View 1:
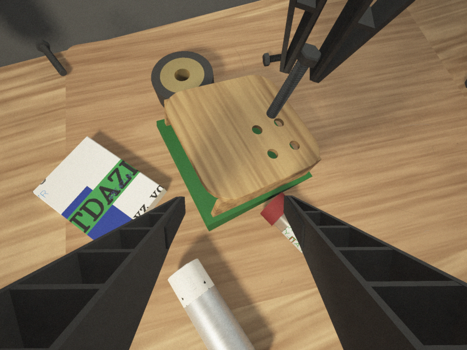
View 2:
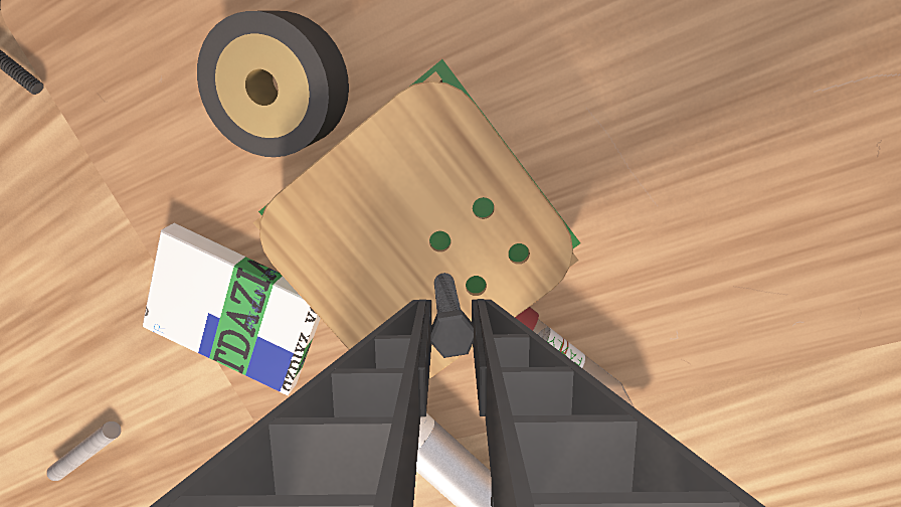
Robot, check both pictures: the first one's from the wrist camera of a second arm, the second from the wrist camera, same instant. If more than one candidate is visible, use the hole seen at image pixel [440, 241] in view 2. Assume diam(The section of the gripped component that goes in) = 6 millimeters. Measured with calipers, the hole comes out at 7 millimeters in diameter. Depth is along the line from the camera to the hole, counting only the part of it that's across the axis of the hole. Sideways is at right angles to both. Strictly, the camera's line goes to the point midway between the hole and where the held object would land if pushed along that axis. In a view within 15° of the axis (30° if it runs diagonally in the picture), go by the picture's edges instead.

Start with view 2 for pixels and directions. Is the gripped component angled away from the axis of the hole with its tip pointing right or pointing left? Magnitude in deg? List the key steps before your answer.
Tip at (444,282)
30 mm back along its center line: (450,319)
If it were straight, that would be at (442,319)
The difference has a component of 7.4 px right
At about 4.25 px/mm, that's 7.4 / 4.25 = 1.7 mm
Its tail end leans asin(1.7 / 30) = 3° that way, so its tip points left
=> left, 3°
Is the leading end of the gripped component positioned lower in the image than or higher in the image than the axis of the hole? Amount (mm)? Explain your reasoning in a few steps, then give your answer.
Tip at (444,282), hole at (440,241)
Gap along the axis ≈ 22.9 mm
Pushed straight in, it lands at (444,261)
Its miss has a component of 20.0 px down in the image
Scale that way ≈ 3.0 px/mm
Offset = 20.0 / 3.0 = 6.7 mm
=> lower, 6.7 mm
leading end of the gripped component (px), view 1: (271,114)
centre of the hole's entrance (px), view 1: (257,129)
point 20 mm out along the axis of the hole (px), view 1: (267,108)
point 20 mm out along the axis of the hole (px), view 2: (438,257)
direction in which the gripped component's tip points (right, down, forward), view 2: [-0.06, -0.24, 0.97]
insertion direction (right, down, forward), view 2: [0.00, -0.24, 0.97]
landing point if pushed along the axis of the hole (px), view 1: (258,138)
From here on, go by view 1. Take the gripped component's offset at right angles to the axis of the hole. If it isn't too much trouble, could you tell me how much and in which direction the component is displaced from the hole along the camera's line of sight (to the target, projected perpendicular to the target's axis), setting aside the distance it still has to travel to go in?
6.0 mm toward the camera
